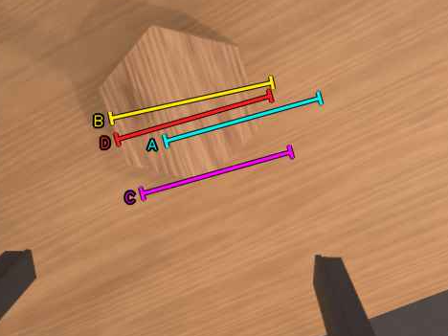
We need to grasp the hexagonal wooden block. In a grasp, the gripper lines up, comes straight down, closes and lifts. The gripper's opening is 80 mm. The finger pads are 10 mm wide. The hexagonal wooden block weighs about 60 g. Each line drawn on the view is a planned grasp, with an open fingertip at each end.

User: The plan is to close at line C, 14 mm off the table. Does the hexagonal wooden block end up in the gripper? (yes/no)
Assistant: no
